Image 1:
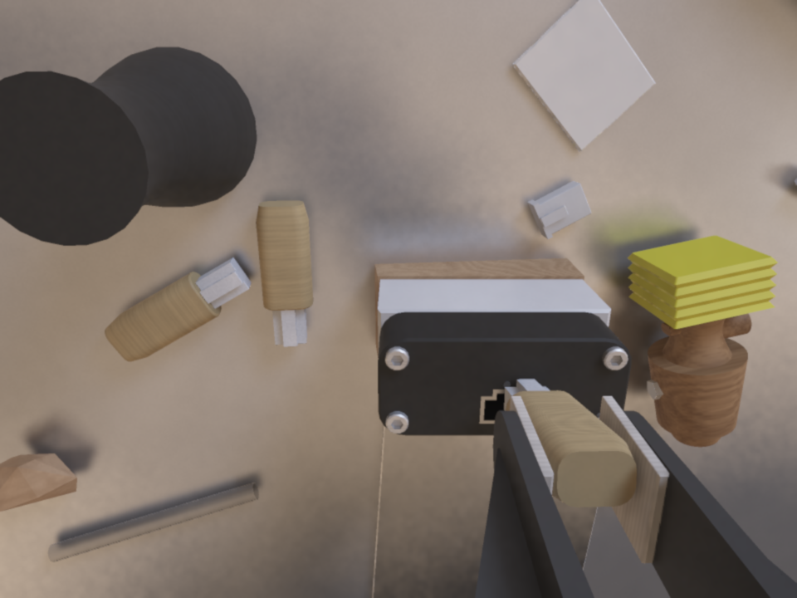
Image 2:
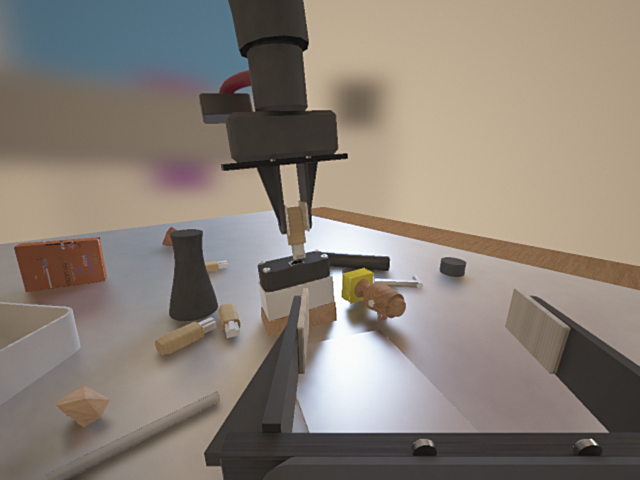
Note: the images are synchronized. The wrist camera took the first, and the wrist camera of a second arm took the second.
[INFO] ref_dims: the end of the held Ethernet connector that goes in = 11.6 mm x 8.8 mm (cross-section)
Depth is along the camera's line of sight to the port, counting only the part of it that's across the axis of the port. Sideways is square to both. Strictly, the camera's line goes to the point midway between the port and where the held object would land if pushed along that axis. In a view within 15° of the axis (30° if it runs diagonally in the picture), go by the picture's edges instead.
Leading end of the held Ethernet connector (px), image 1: [524, 398]
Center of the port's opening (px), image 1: [504, 410]
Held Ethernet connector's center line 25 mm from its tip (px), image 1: [552, 428]
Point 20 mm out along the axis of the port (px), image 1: [518, 452]
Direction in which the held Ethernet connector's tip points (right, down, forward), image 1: [-0.03, -0.12, 0.99]
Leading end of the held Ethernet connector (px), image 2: [299, 258]
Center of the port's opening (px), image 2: [296, 262]
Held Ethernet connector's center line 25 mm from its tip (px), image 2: [295, 234]
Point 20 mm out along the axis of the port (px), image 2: [294, 243]
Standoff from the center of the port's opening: 1.5 mm
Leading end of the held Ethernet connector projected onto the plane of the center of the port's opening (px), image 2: [299, 259]
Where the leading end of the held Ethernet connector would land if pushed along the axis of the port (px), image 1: [523, 395]
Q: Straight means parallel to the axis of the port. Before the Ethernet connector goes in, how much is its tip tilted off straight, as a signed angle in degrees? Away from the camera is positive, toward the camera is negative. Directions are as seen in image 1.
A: +12°
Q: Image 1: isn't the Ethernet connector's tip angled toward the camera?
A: no
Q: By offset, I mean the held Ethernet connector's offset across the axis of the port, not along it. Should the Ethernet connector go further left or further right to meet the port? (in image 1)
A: left
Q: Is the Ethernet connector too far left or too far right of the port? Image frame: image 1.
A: right
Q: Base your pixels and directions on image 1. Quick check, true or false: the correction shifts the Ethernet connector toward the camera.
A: False
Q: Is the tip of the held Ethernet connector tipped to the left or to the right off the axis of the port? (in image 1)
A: Left
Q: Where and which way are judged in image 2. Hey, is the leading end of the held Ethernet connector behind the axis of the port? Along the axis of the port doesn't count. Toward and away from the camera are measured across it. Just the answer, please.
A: Yes
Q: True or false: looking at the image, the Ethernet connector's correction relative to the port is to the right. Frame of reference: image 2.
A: False
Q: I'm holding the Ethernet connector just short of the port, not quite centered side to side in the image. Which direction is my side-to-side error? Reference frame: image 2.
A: Rightward.
